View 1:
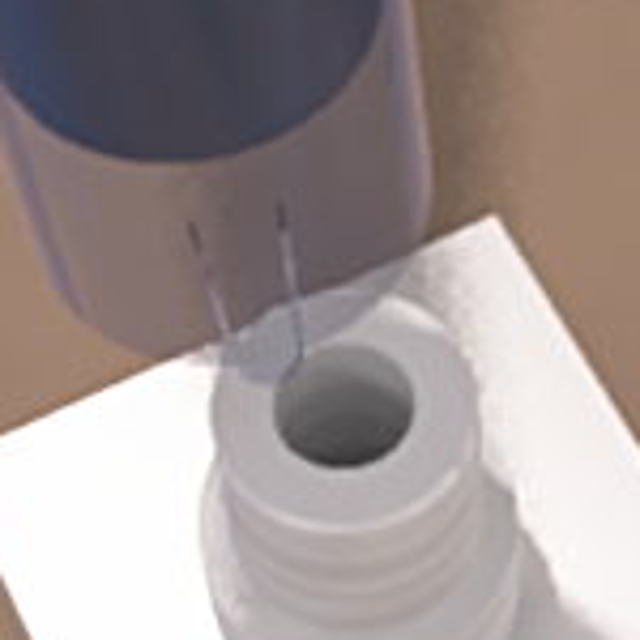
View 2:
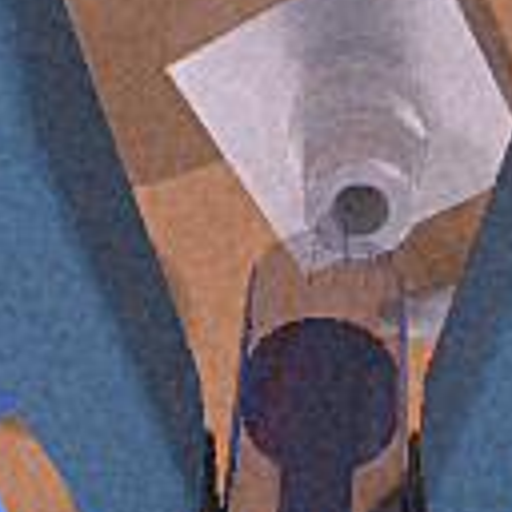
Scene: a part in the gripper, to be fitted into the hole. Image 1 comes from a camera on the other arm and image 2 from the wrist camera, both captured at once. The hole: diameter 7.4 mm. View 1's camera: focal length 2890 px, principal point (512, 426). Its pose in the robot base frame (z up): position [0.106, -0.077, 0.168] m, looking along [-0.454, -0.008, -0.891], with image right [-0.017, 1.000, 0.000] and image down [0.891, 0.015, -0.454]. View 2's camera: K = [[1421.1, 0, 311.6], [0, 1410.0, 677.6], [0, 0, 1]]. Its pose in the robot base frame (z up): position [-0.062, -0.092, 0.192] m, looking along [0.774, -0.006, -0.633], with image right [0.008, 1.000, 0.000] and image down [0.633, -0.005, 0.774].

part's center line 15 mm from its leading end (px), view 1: (230, 196)
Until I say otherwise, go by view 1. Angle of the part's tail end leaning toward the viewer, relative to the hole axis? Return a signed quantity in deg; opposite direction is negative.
-1
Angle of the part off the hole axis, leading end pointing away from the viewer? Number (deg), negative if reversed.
-1
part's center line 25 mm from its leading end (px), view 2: (323, 348)
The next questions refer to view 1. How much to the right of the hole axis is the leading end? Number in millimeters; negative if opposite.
-3
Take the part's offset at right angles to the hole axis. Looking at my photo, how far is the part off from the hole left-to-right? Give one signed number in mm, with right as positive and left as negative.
-3 mm
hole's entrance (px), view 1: (343, 405)
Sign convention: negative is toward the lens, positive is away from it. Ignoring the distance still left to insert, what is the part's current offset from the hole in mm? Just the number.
1
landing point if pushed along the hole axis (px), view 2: (330, 205)
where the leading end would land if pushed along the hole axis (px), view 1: (274, 391)
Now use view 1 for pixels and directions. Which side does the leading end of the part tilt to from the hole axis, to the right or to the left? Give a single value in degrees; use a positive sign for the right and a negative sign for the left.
2
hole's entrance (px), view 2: (359, 210)
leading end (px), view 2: (331, 223)
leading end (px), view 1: (268, 355)
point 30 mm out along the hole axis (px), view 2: (365, 362)
